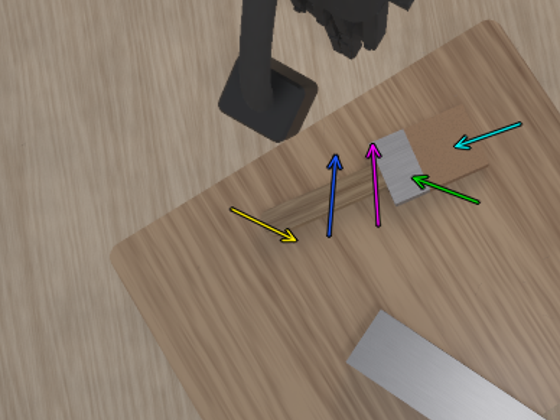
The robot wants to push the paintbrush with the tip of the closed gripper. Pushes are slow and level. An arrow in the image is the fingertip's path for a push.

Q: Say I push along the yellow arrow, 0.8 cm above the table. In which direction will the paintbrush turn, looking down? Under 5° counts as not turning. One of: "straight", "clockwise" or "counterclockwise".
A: counterclockwise

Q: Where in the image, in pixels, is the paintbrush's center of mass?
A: (389, 172)

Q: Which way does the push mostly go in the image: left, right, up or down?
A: right

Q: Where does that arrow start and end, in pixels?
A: From (231, 209) to (295, 240)
